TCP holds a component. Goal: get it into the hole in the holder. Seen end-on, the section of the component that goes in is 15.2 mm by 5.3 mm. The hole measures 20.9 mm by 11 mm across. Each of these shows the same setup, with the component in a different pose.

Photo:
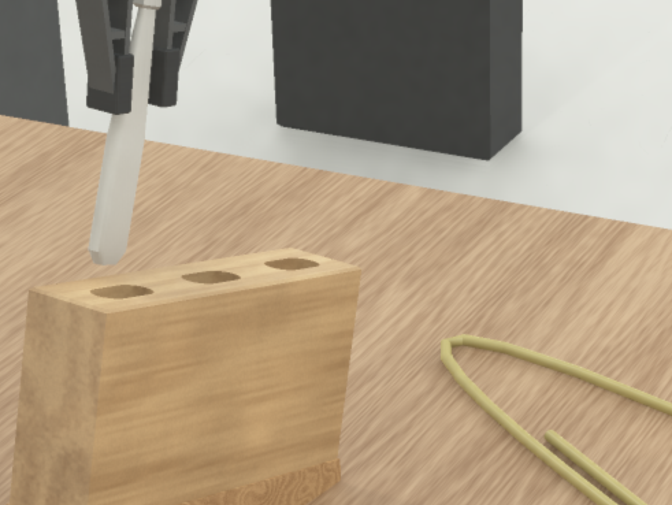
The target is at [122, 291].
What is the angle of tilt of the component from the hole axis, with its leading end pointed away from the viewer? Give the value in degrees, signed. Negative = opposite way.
-4.7
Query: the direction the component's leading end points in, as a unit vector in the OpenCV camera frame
[-0.20, 0.96, 0.18]

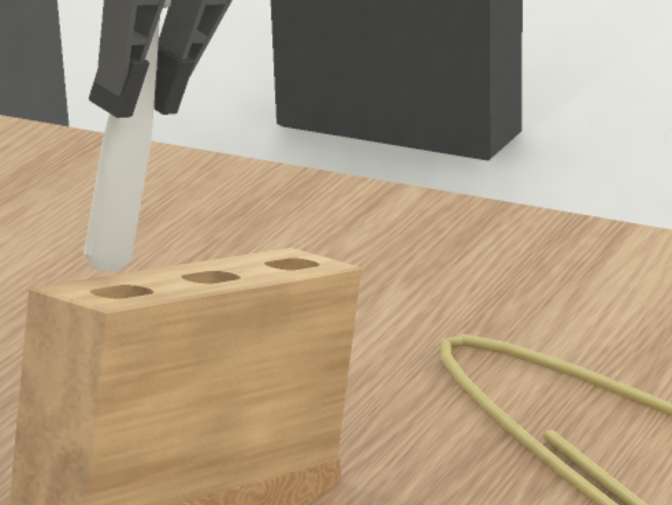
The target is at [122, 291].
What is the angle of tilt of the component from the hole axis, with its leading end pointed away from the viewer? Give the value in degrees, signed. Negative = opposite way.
-5.2
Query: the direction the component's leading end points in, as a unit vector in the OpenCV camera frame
[-0.20, 0.96, 0.17]
